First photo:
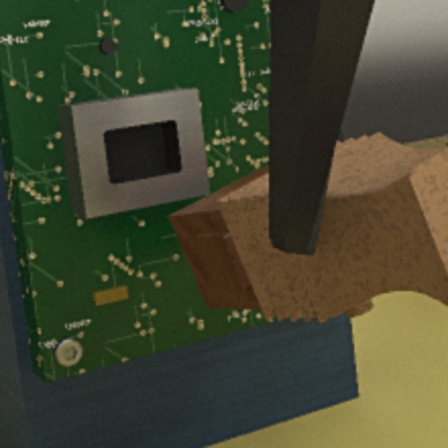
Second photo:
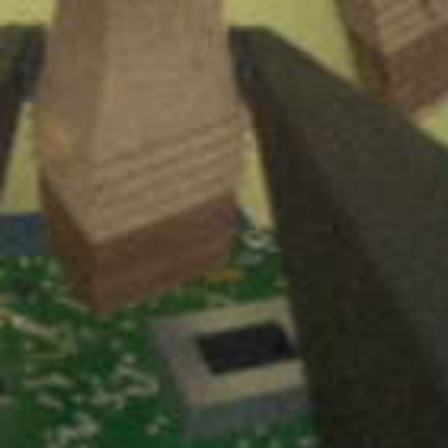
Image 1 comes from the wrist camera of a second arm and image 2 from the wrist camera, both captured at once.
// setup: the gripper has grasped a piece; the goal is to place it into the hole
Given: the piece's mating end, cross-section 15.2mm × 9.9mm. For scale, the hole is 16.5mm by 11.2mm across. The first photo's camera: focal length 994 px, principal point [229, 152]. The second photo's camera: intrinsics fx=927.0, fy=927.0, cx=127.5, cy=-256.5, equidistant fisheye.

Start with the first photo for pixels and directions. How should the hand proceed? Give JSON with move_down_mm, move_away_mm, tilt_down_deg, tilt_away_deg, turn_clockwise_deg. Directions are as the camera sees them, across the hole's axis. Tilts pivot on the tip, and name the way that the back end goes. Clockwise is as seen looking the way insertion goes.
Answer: {"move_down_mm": -13.9, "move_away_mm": -20.5, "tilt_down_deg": 11, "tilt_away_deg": -2, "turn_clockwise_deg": 14}
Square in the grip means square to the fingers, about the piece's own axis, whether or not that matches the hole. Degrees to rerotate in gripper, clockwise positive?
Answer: +30°
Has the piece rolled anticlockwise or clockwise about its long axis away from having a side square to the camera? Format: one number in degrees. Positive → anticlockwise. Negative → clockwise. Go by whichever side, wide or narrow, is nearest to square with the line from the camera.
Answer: 21
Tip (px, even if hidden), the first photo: [218, 236]
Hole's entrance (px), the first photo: [143, 151]
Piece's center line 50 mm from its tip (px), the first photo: [367, 222]
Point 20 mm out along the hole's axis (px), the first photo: [184, 157]
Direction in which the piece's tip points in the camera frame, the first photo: [-0.52, 0.12, 0.85]
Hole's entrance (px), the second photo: [246, 347]
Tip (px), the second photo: [134, 282]
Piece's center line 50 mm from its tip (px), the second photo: [137, 69]
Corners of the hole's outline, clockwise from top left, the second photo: [189, 335], [277, 319], [304, 358], [212, 377]
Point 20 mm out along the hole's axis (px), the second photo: [261, 259]
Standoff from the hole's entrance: 1.6 mm
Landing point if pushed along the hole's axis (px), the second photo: [133, 289]
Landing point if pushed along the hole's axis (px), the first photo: [214, 235]
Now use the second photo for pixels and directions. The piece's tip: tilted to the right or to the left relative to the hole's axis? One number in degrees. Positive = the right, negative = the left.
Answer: 2
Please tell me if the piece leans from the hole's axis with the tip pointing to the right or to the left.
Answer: Right
